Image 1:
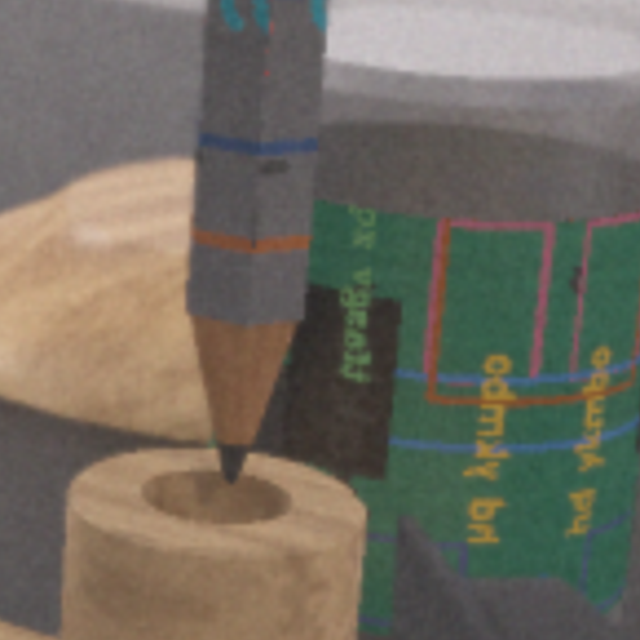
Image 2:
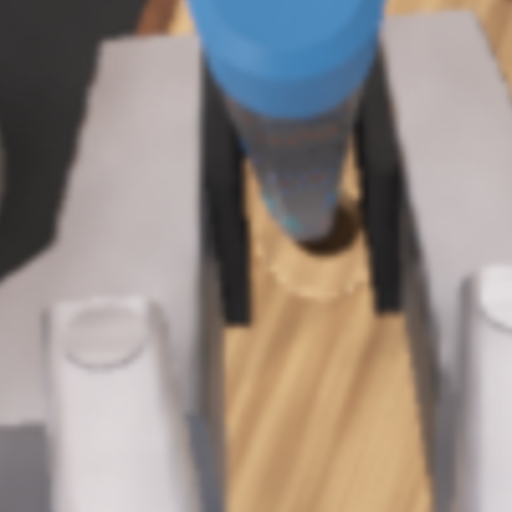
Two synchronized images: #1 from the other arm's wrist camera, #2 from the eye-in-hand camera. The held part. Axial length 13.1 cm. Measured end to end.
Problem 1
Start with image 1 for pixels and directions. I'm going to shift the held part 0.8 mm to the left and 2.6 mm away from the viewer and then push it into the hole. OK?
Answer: No. That move goes the wrong way. Shift the held part 0.8 mm to the left and 2.6 mm toward the viewer. Then push it straight in.
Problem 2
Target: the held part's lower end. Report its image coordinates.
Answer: [230, 481]
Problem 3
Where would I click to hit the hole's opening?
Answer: [216, 496]
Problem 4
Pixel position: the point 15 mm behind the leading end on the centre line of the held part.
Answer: [247, 260]
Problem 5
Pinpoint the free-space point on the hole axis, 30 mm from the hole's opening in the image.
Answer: [250, 36]
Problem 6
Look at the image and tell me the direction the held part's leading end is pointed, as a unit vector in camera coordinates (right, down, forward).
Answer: [-0.03, 0.96, 0.29]
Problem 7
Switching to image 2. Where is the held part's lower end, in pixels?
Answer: [304, 216]
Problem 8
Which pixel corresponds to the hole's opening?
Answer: [325, 220]
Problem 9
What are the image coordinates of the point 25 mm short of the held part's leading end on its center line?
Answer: [302, 199]
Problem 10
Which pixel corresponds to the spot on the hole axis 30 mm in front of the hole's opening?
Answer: [328, 200]
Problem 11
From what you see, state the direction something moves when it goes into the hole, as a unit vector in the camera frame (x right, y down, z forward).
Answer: [0.06, 0.22, 0.97]
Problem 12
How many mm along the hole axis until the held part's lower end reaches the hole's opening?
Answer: 0.2 mm
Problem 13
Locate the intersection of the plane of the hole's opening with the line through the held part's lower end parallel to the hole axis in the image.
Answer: [304, 216]
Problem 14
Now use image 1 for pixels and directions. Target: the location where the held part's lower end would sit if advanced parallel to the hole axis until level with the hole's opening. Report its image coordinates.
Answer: [230, 483]
